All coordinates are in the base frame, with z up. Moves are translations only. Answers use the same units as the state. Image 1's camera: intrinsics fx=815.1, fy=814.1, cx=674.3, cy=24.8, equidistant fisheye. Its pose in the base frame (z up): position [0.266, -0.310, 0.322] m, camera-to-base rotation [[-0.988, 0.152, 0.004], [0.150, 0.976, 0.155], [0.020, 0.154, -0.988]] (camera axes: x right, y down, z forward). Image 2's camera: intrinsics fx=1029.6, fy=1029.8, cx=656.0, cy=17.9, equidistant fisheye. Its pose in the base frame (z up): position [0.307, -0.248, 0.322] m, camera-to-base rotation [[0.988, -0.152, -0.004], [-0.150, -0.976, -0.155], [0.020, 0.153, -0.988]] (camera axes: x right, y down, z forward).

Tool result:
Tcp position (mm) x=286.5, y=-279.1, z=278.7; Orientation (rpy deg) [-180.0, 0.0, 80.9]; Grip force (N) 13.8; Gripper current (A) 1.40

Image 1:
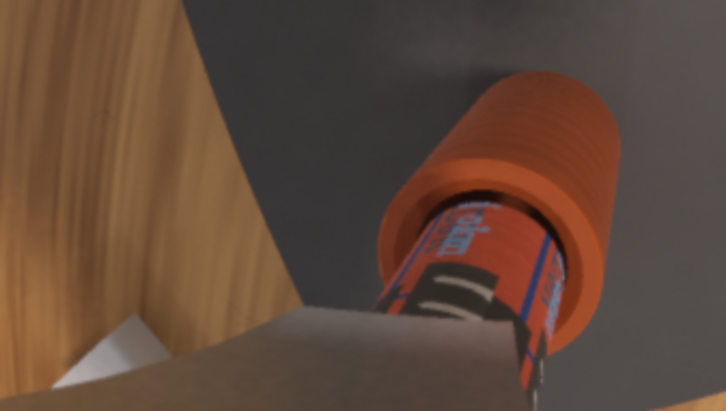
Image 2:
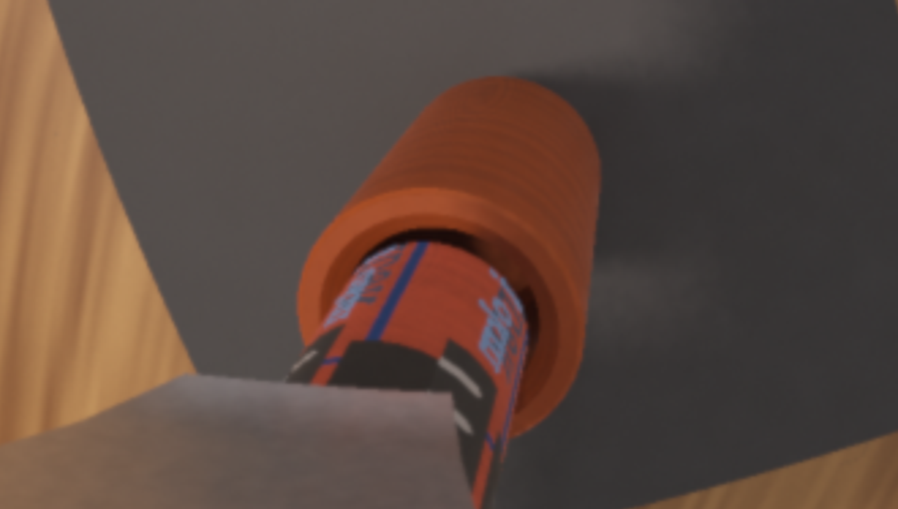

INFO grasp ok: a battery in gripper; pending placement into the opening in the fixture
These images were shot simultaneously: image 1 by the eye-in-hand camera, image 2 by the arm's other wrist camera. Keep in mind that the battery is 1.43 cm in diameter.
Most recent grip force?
13.8 N
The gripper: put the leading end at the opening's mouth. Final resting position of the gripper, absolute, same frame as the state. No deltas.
x=286.8, y=-279.2, z=278.5
